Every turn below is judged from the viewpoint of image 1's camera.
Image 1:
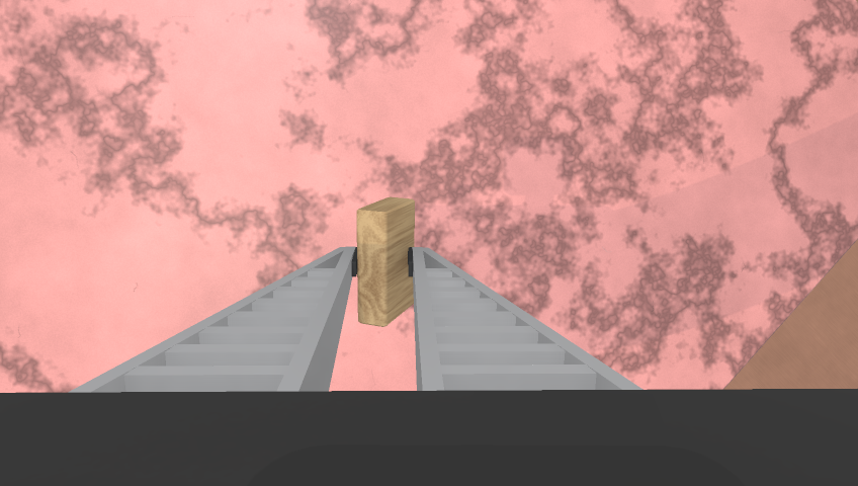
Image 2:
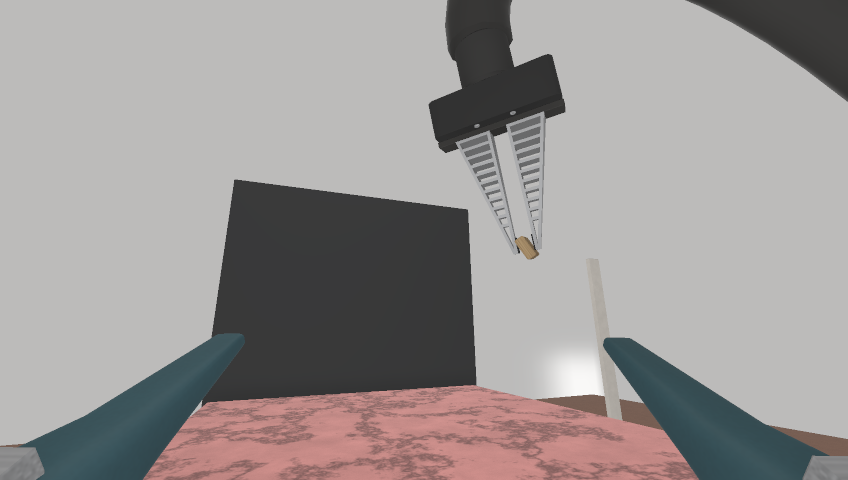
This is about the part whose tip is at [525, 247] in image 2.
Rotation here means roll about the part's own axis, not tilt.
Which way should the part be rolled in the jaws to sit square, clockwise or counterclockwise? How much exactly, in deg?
Counterclockwise, 23.5°
